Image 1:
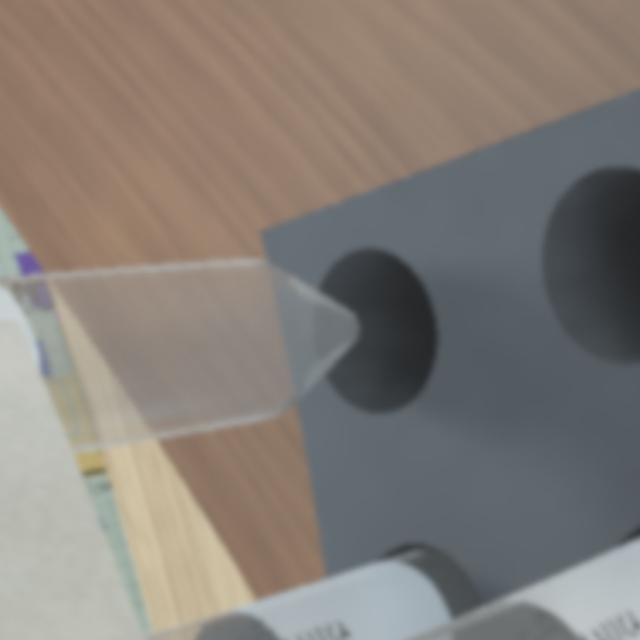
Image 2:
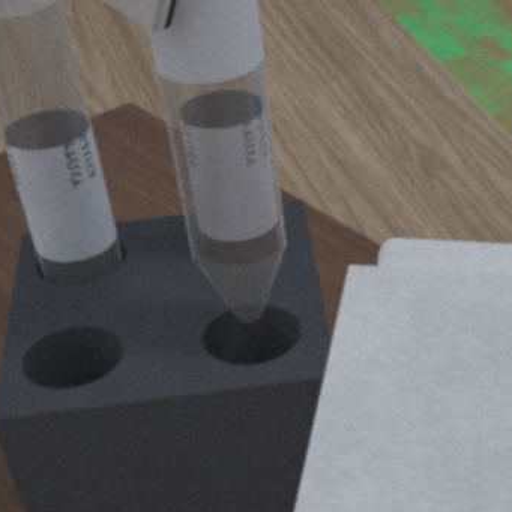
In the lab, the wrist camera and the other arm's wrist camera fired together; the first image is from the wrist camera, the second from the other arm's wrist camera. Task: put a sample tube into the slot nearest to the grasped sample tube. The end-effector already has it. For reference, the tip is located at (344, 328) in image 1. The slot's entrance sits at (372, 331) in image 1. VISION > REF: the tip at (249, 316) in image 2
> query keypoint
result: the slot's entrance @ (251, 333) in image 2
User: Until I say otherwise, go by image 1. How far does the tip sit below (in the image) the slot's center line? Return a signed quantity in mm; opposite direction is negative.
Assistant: -1
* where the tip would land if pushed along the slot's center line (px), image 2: (252, 336)
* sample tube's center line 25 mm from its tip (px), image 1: (224, 343)
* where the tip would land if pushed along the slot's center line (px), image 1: (370, 324)
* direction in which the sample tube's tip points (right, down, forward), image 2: [0.07, 0.73, 0.68]
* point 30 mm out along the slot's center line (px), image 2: (235, 227)
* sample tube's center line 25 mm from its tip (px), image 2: (235, 226)
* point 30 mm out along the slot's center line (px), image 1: (232, 351)

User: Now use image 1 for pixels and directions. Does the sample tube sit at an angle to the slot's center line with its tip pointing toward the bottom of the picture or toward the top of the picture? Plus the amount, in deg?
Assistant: 1° down
